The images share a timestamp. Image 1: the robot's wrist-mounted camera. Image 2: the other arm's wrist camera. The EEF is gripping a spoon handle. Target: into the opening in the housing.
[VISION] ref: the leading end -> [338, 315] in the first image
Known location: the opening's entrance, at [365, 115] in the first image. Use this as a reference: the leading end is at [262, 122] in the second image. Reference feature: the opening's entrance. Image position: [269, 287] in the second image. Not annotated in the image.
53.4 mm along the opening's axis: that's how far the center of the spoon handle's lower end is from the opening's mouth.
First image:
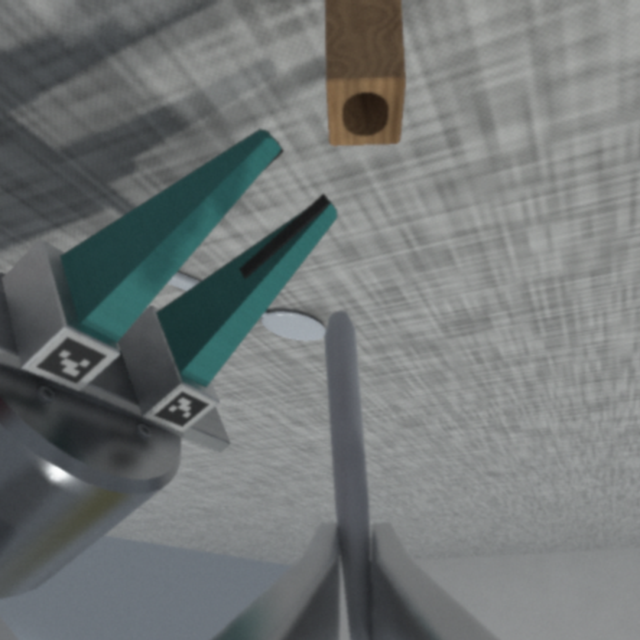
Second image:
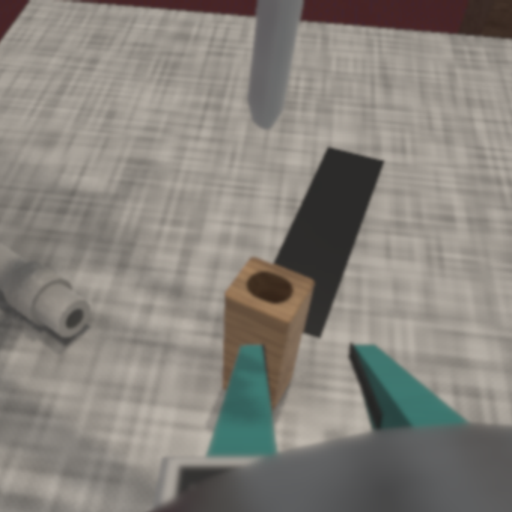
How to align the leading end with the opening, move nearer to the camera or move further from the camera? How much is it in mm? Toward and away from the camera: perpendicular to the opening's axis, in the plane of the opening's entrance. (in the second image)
Further, 5.4 mm

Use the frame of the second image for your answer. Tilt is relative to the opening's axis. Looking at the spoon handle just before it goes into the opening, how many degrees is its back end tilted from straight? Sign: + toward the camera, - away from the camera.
-1.6°

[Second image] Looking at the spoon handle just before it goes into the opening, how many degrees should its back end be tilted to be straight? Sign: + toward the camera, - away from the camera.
+1.6°

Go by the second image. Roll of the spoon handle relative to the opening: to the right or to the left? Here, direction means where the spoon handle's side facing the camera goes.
Left

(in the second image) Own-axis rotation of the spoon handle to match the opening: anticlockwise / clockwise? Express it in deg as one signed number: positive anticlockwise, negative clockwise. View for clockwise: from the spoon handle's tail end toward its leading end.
25.4

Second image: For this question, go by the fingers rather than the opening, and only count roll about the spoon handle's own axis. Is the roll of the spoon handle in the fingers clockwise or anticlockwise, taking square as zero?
Clockwise

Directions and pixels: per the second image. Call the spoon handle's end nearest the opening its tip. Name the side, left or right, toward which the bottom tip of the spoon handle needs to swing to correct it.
right

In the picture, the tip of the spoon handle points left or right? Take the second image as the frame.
left

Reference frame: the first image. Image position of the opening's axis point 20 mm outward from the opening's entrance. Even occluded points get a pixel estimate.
[368, 187]

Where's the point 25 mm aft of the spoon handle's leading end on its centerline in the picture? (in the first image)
[346, 432]

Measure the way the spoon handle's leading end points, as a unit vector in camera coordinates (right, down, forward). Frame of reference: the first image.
[-0.07, -0.97, 0.24]

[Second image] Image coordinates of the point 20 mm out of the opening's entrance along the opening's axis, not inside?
[276, 234]

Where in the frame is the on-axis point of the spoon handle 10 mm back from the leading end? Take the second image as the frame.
[270, 70]

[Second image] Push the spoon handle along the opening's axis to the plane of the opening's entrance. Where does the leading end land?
[248, 299]

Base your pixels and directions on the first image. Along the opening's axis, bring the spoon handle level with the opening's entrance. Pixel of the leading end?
[334, 105]
